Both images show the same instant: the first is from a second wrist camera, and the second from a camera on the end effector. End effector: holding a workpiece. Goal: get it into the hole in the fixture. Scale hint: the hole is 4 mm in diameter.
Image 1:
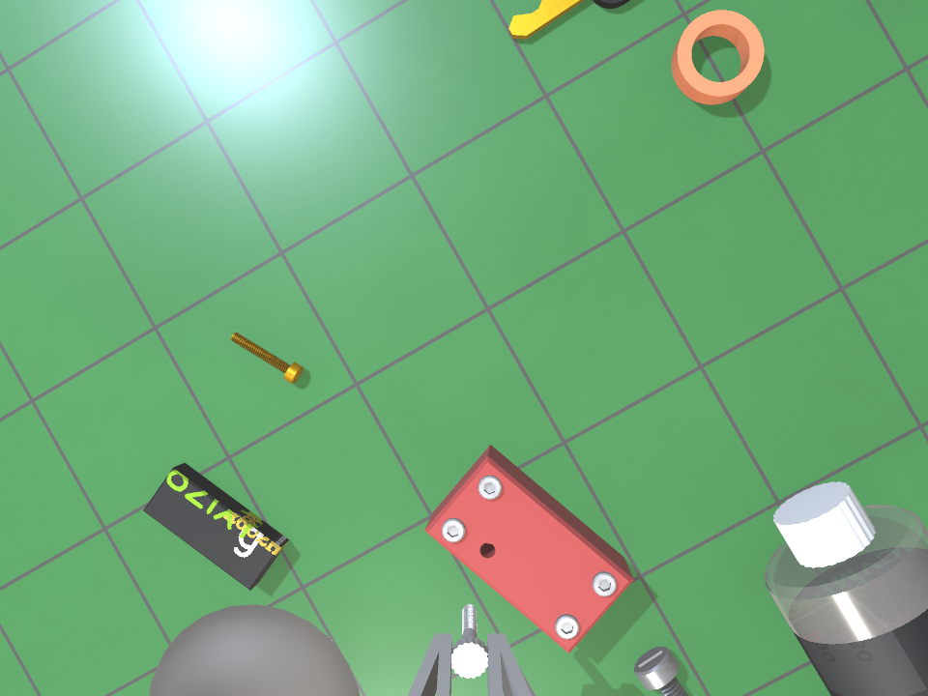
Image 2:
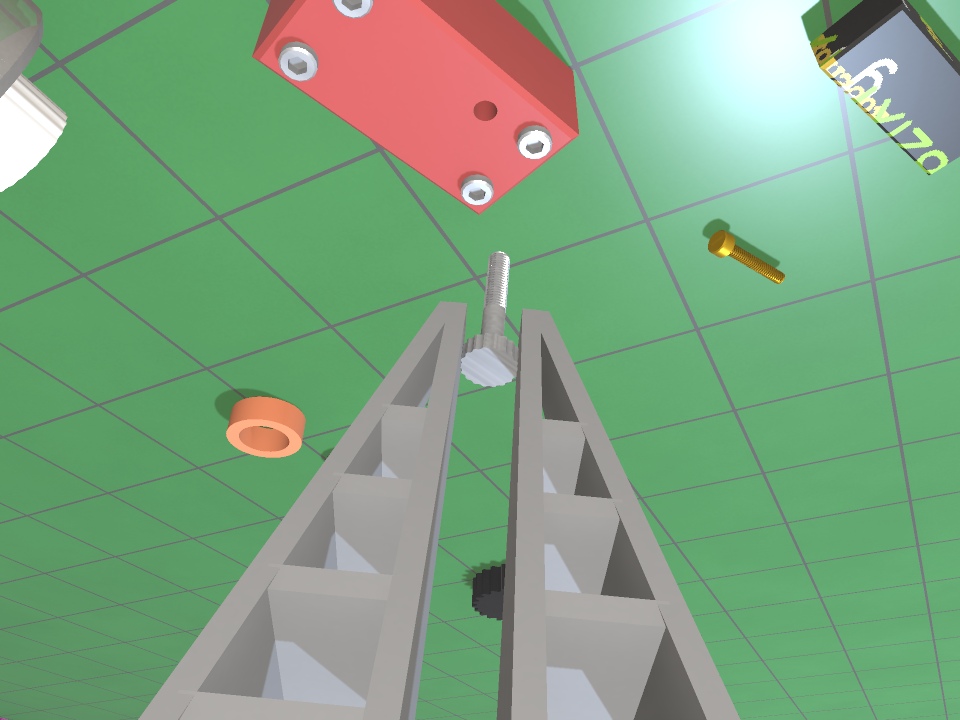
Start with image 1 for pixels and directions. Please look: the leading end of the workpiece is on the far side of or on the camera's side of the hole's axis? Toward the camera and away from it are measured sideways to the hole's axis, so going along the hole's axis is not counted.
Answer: far side

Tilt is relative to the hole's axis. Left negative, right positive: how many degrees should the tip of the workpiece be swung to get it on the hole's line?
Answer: 5°

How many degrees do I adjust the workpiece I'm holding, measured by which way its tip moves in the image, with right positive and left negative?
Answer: 5°

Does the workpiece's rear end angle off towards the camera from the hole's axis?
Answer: no

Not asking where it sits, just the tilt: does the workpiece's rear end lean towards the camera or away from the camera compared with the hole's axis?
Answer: away

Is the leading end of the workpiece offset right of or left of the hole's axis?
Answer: left

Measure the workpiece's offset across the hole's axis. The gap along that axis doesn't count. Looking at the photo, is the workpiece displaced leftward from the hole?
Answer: Yes
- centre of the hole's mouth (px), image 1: [487, 550]
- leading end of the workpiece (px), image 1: [469, 610]
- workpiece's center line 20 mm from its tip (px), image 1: [469, 660]
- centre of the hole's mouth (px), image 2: [485, 110]
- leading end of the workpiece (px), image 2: [499, 258]
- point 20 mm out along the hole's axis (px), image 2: [483, 191]
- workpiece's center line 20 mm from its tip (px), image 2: [489, 366]
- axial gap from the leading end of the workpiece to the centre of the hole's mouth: 36.0 mm
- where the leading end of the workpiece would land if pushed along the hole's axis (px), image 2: [499, 101]
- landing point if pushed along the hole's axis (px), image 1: [478, 558]
